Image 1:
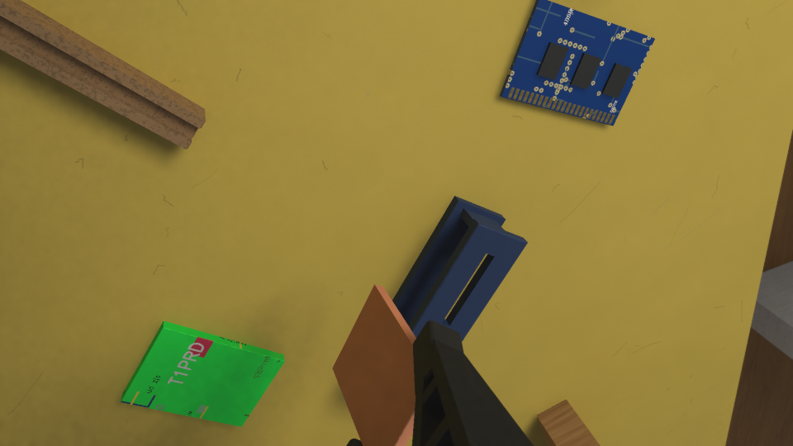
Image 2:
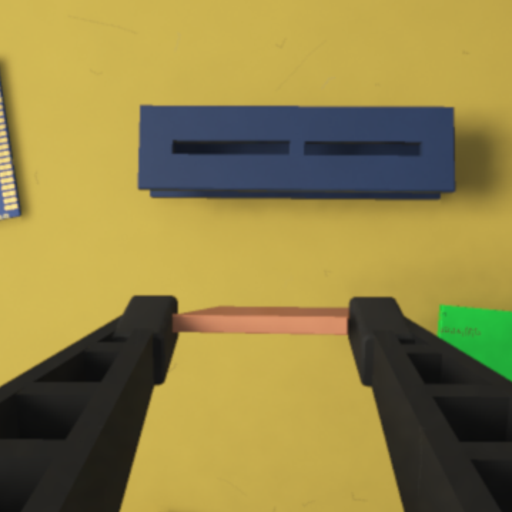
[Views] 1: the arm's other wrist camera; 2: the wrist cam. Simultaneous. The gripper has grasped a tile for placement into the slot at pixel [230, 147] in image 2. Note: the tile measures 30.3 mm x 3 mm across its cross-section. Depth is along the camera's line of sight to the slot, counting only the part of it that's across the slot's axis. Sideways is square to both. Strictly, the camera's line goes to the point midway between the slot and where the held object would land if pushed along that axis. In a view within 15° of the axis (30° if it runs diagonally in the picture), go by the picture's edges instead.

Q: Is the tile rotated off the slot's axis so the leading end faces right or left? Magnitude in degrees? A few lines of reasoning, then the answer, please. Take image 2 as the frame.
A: Leading end at (283, 313)
30 mm back along its center line: (267, 320)
If it were straight, that would be at (283, 321)
The difference has a component of 15.4 px left
At about 5.26 px/mm, that's 15.4 / 5.26 = 2.9 mm
Its rear end leans asin(2.9 / 30) = 6° that way, so its leading end points right
=> Right, 6 deg

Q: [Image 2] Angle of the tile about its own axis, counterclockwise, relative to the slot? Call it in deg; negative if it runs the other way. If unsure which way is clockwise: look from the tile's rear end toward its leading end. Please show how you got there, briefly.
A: Across its leading end, its midline runs from (283, 319) to (283, 306)
Matched to the slot, that would run from (283, 319) to (283, 306)
So it's rolled about 0°
=> 0

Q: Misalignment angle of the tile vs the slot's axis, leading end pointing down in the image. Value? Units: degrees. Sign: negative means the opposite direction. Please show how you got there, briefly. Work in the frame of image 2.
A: Leading end at (283, 313)
30 mm back along its center line: (267, 320)
If it were straight, that would be at (283, 321)
The difference has a component of 0.5 px up in the image
At about 5.31 px/mm, that's 0.5 / 5.31 = 0.1 mm
Its rear end leans asin(0.1 / 30) = 0° that way
=> 0

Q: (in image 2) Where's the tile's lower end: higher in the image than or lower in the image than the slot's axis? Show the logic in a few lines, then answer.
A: Leading end at (283, 313), slot at (230, 147)
Gap along the axis ≈ 17.4 mm
Pushed straight in, it lands at (283, 309)
Its miss has a component of 162.4 px down in the image
Scale that way ≈ 3.82 px/mm
Offset = 162.4 / 3.82 = 42.5 mm
=> Lower
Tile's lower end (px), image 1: (357, 327)
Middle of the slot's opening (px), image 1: (467, 290)
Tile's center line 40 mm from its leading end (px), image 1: (403, 420)
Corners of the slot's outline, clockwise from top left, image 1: (486, 253), (494, 256), (449, 325), (441, 323)
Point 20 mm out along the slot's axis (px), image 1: (491, 326)
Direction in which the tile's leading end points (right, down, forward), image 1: [-0.34, -0.40, 0.85]
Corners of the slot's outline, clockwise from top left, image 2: (172, 140), (290, 140), (289, 155), (171, 154)
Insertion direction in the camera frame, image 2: [0.03, 0.09, 1.00]
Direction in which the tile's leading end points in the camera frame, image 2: [0.12, 0.09, 0.99]
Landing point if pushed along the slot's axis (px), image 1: (344, 294)

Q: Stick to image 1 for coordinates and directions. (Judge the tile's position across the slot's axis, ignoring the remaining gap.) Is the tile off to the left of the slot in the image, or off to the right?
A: It's off to the left.

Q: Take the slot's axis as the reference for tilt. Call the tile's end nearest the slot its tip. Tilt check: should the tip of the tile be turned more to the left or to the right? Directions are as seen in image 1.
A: right

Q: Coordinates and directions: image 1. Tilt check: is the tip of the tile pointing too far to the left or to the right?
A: left

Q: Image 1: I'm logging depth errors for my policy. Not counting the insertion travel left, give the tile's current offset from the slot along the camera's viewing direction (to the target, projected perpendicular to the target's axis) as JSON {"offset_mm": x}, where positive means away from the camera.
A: {"offset_mm": -24.7}
